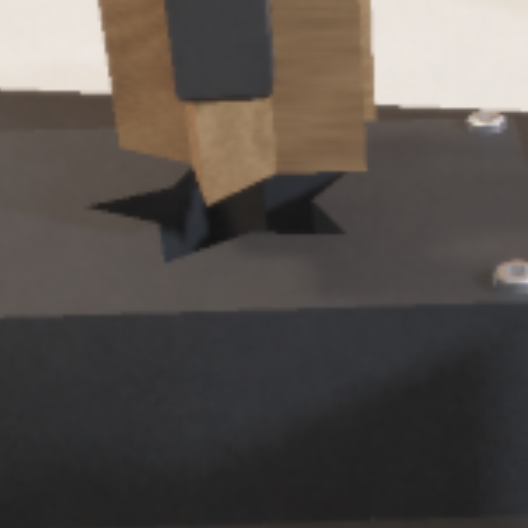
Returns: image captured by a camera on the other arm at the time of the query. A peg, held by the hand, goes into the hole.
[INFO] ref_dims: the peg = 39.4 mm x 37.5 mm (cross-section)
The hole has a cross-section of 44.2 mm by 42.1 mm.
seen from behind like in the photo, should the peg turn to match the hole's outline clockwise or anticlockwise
clockwise

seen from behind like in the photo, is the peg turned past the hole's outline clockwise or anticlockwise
anticlockwise

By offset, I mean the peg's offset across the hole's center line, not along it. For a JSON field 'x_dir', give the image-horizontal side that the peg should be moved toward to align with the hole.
left

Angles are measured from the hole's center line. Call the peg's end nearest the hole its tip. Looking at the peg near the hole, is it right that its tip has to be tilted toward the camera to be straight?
Yes

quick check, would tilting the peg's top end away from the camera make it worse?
no

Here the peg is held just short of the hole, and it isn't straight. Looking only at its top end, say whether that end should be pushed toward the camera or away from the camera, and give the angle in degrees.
Away from the camera, 7.1°
